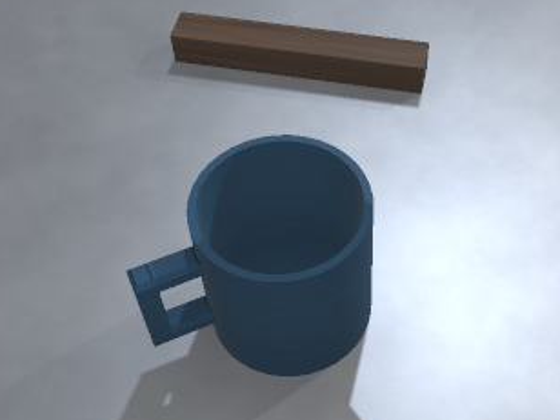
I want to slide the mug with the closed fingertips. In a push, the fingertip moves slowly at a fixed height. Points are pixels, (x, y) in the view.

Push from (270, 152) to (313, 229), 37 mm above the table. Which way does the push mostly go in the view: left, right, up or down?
down

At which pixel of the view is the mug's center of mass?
(274, 270)

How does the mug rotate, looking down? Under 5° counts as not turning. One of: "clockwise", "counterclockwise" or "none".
clockwise
